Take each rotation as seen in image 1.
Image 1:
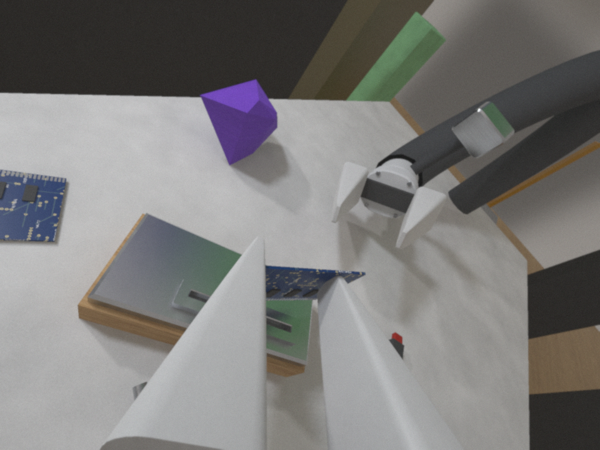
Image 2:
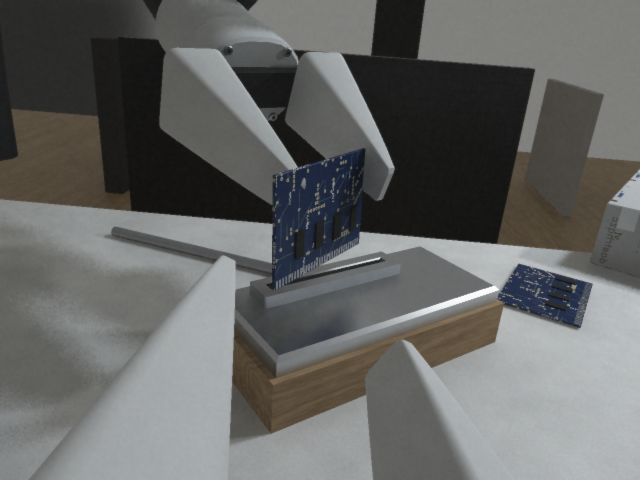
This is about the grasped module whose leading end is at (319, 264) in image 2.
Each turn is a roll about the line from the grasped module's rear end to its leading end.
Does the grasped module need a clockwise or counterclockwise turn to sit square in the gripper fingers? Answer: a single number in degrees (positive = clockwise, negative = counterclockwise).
21
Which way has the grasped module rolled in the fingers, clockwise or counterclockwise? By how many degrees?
Counterclockwise, 21°
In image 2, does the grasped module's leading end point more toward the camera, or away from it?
Away
